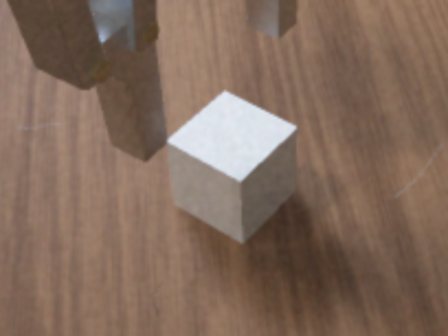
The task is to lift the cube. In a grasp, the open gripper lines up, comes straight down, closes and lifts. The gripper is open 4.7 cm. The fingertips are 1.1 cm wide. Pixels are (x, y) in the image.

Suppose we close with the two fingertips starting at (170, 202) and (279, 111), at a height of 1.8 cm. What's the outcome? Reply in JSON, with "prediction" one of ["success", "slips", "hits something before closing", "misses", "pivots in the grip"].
{"prediction": "success"}
